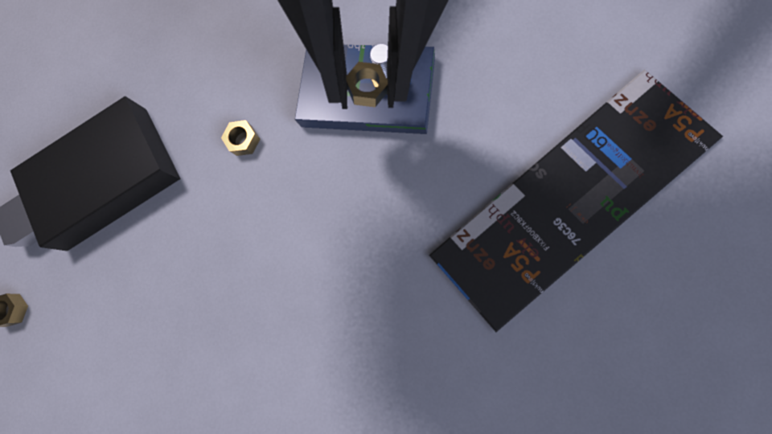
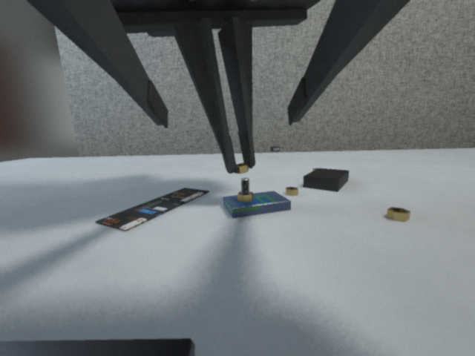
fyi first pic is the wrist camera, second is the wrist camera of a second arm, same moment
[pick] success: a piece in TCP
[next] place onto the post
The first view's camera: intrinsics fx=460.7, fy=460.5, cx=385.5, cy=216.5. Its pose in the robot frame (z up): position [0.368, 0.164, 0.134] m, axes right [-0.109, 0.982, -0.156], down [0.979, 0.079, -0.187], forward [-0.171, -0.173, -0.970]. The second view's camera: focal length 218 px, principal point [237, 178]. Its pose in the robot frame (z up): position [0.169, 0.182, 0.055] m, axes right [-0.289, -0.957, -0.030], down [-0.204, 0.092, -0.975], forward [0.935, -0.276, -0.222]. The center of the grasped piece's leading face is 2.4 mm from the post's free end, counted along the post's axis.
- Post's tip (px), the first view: [380, 53]
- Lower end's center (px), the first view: [367, 89]
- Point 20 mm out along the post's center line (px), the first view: [365, 6]
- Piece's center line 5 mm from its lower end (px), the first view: [366, 80]
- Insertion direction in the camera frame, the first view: [0.16, 0.19, 0.97]
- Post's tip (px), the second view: [245, 178]
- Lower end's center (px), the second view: [242, 171]
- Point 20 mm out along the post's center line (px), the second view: [244, 148]
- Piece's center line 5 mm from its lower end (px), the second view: [240, 164]
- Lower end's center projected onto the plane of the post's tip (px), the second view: [242, 174]
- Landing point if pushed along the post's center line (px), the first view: [368, 93]
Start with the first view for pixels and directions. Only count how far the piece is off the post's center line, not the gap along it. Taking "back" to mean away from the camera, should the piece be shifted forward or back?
back
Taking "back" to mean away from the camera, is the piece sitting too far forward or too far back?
too far forward
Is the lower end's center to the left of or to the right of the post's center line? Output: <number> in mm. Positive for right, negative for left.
-6.7
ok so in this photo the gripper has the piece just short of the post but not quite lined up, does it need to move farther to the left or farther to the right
farther to the right
